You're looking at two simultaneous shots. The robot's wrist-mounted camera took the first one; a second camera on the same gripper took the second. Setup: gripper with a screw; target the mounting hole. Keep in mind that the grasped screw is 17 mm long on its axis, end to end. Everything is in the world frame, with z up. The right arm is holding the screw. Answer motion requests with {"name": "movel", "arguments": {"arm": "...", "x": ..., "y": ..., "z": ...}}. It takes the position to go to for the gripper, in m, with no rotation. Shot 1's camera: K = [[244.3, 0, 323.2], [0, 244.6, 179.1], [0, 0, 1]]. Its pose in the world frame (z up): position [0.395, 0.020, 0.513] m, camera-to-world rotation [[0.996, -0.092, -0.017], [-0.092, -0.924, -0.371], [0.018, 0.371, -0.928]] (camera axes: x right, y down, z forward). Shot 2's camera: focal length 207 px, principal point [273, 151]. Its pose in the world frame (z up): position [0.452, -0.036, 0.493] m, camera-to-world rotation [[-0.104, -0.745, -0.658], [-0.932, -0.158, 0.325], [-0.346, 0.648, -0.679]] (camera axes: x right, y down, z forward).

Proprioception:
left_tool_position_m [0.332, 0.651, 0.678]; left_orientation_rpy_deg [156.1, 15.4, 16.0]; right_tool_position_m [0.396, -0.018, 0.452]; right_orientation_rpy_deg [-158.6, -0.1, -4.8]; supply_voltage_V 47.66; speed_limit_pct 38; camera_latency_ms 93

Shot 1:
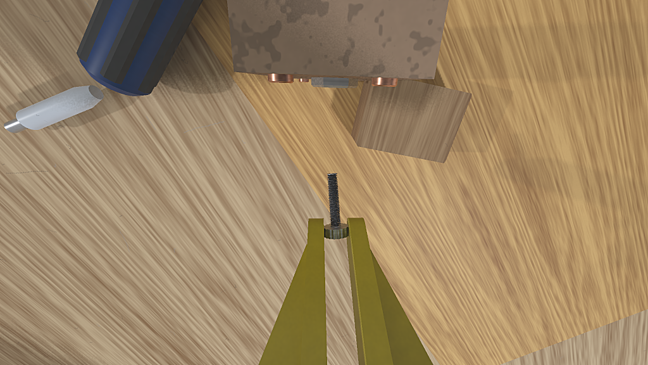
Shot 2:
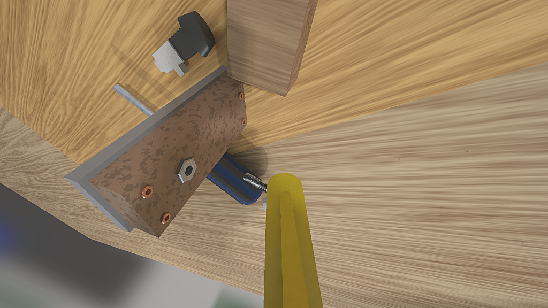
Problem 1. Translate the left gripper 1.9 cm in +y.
{"name": "movel", "arguments": {"arm": "left", "x": 0.332, "y": 0.670, "z": 0.678}}
